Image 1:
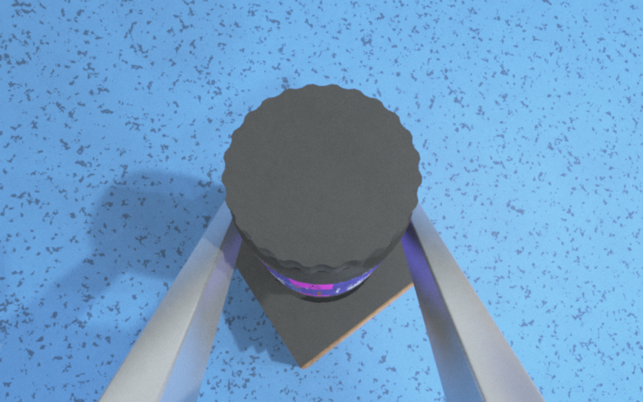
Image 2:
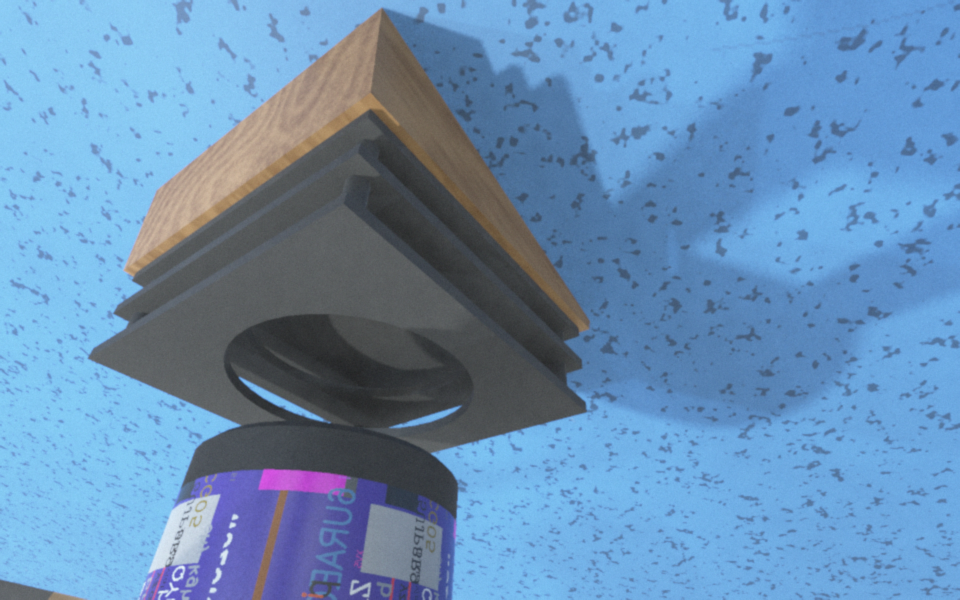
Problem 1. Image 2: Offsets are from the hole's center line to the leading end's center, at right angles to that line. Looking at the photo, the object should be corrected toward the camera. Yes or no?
No

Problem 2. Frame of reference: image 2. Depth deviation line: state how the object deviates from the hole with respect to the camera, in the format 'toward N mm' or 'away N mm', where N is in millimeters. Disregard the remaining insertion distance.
toward 1.5 mm

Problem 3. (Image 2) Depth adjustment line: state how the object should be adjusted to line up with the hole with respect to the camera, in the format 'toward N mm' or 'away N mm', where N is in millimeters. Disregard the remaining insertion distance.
away 1.5 mm

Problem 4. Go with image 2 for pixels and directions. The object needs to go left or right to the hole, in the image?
Right
